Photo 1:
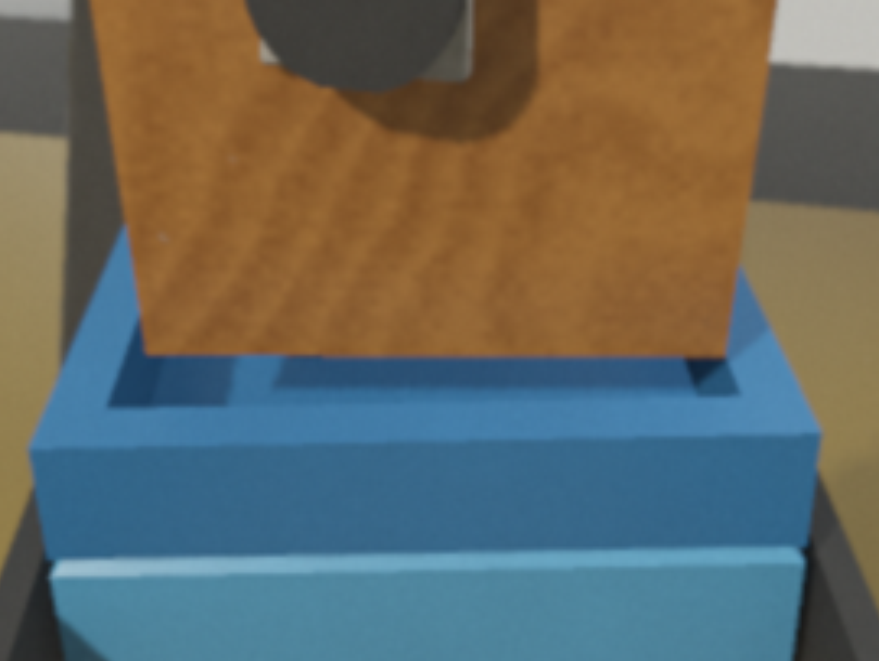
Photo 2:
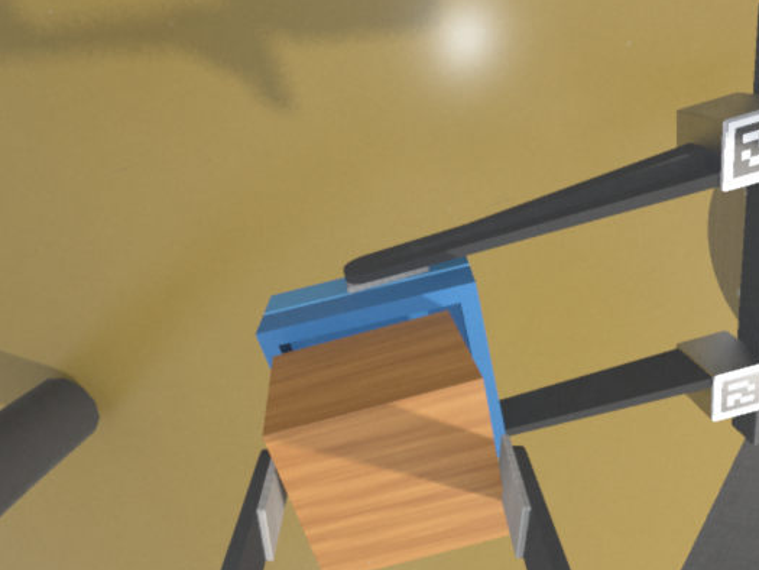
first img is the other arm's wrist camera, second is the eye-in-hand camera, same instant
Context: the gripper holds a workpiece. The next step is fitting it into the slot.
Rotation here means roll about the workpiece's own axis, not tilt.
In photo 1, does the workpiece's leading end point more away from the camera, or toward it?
away

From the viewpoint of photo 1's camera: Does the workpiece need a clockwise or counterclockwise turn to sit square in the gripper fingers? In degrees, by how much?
12.3 degrees clockwise

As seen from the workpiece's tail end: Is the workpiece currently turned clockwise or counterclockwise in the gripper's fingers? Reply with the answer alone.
counterclockwise

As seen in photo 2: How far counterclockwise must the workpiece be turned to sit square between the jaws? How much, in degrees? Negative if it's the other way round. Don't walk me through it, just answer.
-12.3

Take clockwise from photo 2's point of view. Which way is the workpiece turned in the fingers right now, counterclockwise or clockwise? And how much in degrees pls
12.3 degrees counterclockwise
